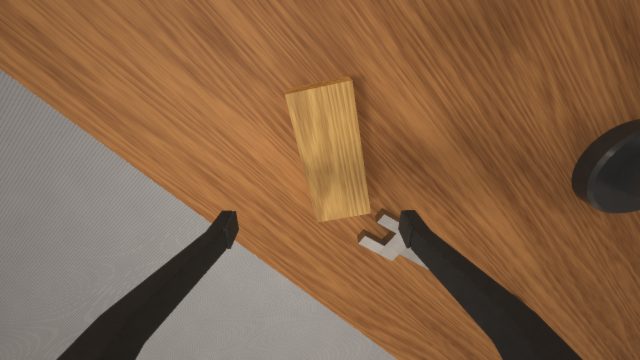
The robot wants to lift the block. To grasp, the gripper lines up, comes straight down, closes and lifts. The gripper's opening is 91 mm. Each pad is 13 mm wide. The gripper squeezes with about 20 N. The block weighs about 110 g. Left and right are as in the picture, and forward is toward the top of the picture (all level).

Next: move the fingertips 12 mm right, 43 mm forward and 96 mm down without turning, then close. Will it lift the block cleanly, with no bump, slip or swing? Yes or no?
Yes

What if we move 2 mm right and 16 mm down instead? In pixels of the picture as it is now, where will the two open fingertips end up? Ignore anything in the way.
(247, 204) and (395, 204)

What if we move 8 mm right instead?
(251, 220) and (412, 219)

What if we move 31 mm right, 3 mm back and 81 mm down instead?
(301, 166) and (409, 166)

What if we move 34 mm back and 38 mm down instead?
(257, 227) and (379, 227)
